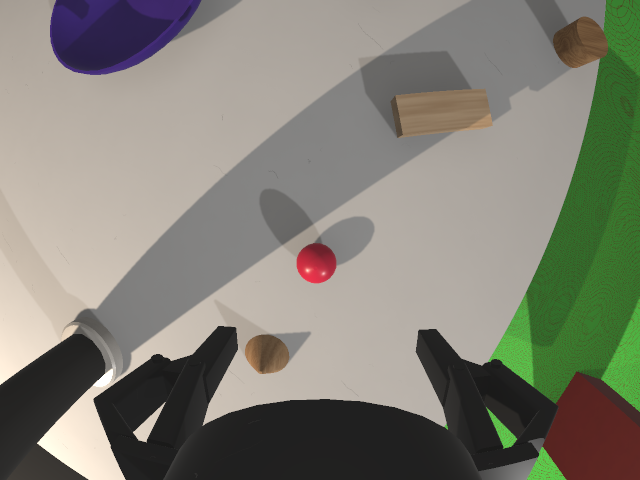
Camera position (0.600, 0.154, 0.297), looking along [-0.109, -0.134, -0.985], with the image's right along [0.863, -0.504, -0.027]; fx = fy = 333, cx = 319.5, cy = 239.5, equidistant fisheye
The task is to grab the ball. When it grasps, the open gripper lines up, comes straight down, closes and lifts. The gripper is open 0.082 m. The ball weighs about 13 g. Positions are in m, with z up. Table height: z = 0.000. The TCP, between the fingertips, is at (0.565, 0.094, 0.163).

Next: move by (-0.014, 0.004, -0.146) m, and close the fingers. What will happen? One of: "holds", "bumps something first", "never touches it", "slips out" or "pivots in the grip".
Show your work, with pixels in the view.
Open fingertips: (265, 266) and (359, 267)
Their height above the table: 0.017 m
Way in: clear.
The fingers overlap it by 0.018 m from their tips.
Width at the pads: 0.034 m
Once gripped, the pads press on it head-on.
Weight: about 13 g
Center of mass: (316, 263), 0.004 m horizontally from the middle of where it's gripped
The pads can hold that.
Answer: holds

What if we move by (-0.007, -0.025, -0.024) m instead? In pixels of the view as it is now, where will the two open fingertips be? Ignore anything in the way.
(263, 361) and (413, 362)

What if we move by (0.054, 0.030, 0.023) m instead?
(298, 231) and (519, 234)

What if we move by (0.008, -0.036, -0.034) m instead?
(299, 356) and (439, 354)

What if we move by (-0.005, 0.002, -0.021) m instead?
(237, 320) and (396, 323)

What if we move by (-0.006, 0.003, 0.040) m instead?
(192, 386) and (425, 393)

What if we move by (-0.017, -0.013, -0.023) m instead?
(236, 351) and (387, 355)

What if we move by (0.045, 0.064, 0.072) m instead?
(154, 143) and (546, 152)

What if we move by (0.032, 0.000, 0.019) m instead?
(292, 326) and (495, 322)
